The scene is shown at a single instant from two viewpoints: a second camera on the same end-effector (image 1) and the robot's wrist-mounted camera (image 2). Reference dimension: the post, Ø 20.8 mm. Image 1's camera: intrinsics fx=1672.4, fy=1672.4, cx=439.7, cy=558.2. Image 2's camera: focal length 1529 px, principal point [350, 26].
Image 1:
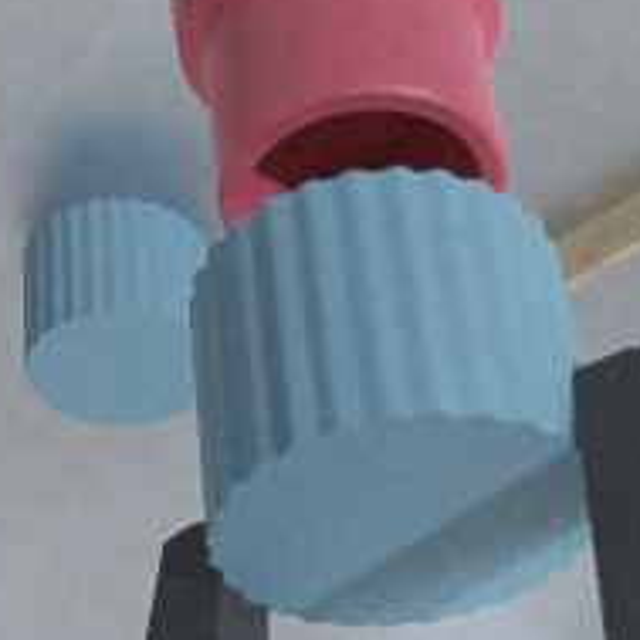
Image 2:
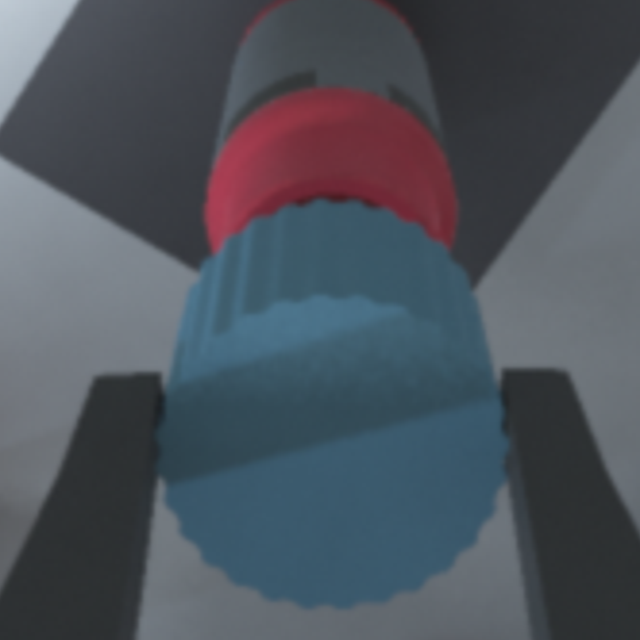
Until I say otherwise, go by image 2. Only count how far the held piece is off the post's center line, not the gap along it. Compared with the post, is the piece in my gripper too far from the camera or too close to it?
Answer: It's too far from the camera.

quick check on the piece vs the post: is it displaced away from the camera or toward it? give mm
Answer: away from the camera, 0.9 mm
